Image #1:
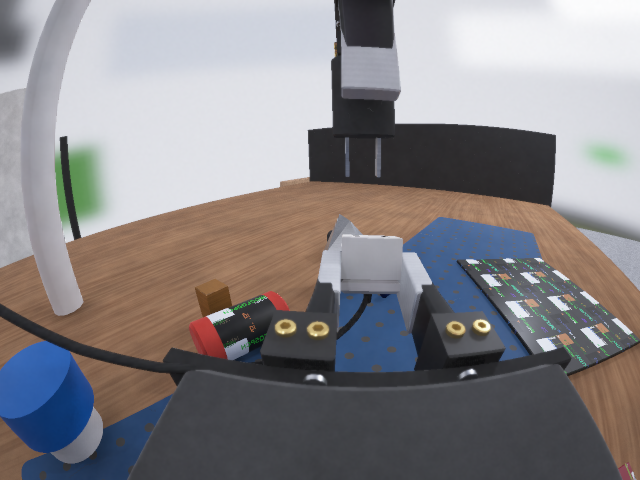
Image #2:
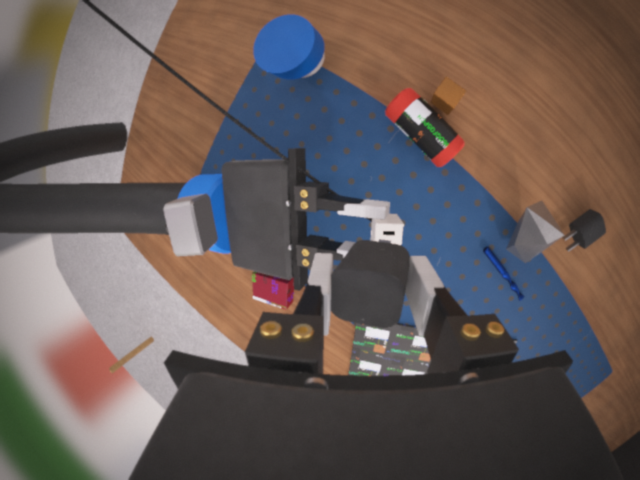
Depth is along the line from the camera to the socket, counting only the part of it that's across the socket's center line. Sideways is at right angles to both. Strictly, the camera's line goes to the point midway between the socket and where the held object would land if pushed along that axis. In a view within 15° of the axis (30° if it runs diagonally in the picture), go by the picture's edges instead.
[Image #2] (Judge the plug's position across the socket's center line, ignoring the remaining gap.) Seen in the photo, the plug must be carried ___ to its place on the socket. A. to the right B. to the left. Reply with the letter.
A
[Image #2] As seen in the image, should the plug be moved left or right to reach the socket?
Right
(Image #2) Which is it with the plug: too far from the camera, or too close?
Too close to the camera, 6.8 mm.
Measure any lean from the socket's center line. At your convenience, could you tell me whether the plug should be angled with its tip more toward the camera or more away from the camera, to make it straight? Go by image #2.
Toward
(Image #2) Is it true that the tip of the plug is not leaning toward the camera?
Yes
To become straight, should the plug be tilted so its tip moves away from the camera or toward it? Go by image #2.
It should be tilted so its tip moves toward the camera.
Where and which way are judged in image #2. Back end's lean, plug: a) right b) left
b
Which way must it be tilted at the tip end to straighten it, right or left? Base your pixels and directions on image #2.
left
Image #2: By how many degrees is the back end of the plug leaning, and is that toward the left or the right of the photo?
14°, toward the left.
